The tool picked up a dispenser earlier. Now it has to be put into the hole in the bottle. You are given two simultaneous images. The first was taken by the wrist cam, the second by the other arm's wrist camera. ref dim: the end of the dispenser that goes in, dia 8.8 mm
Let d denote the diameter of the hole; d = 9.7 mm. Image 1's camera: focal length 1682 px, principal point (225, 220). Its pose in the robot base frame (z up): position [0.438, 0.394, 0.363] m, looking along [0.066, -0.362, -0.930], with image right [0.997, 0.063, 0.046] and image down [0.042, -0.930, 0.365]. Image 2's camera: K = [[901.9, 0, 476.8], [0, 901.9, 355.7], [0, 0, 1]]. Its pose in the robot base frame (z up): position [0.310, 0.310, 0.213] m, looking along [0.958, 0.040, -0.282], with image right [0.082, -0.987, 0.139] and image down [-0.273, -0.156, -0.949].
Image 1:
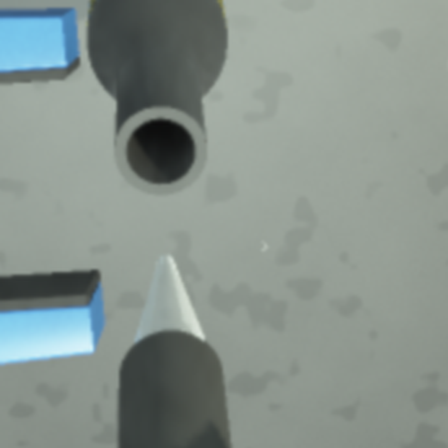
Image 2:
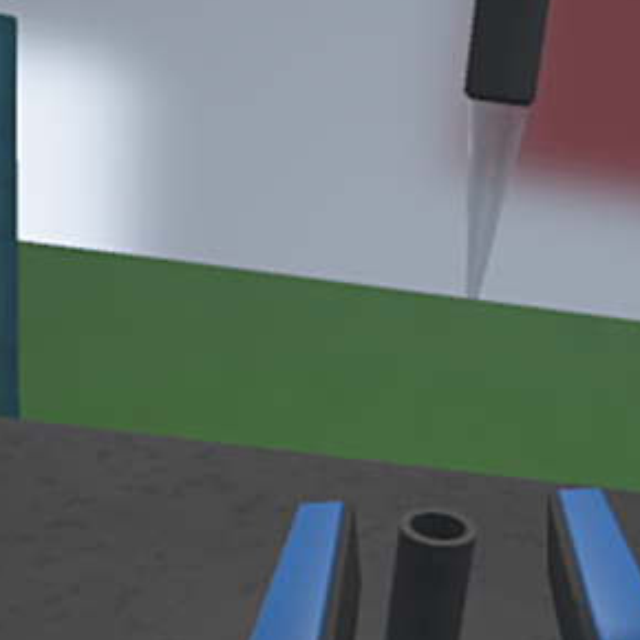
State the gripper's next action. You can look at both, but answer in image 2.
It's lined up and straight, so guide it straight in.
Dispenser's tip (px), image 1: (165, 261)
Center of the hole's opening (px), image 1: (160, 151)
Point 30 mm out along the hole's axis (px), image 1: (163, 232)
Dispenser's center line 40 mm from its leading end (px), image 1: (173, 423)
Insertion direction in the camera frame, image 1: [-0.05, -0.36, 0.93]
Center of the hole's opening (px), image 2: (438, 525)
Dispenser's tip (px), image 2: (471, 300)
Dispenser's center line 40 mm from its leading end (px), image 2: (509, 24)
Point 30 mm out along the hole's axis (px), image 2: (462, 353)
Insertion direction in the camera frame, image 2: [-0.14, 0.95, 0.28]
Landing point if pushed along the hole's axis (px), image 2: (439, 525)
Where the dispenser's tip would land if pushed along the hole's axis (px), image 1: (161, 153)
